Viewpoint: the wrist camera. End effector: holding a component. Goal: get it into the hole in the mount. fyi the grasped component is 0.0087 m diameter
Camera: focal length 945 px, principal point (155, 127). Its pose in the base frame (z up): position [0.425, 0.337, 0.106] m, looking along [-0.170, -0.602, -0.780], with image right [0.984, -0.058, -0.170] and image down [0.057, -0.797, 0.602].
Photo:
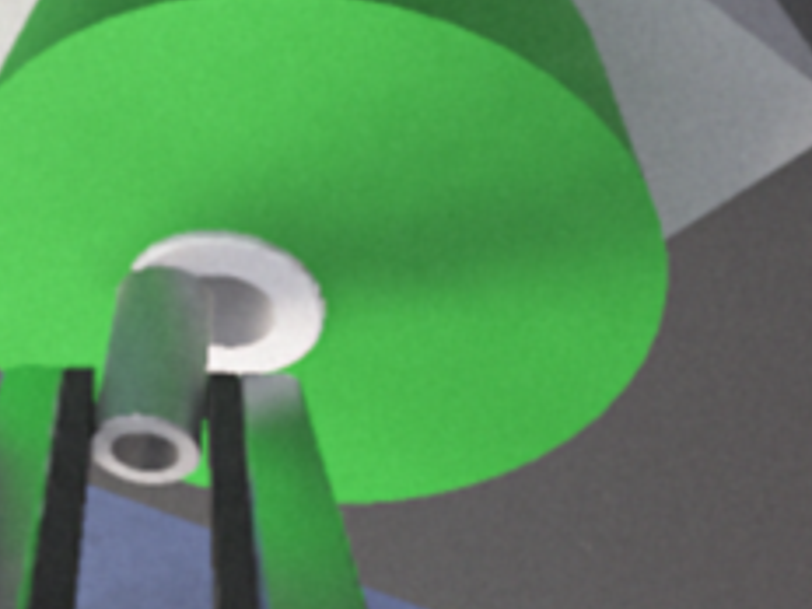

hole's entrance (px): (222, 312)
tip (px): (165, 298)
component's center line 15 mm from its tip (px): (145, 446)
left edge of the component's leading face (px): (117, 291)
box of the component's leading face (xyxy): [117, 264, 213, 330]
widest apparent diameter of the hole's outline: 110 px
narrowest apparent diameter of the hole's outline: 73 px
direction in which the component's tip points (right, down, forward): [0.11, -0.62, 0.78]

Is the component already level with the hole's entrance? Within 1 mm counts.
yes
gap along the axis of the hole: 0.4 mm
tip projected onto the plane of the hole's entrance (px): (166, 295)

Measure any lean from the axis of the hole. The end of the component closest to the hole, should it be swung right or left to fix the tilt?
It should be swung right.

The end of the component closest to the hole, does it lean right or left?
It leans left.

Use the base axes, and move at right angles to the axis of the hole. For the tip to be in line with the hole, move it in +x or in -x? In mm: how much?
+x, 5.0 mm

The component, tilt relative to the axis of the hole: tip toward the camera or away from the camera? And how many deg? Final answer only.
0°

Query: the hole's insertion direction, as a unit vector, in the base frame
[0.00, 0.00, -1.00]

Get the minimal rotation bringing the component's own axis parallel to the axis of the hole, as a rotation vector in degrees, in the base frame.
[-1, -4, 0]

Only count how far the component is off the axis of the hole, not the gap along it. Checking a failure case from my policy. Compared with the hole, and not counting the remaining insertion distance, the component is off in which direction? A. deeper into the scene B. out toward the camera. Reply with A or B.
B

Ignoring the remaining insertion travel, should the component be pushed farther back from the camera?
Yes.
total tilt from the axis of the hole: 4°
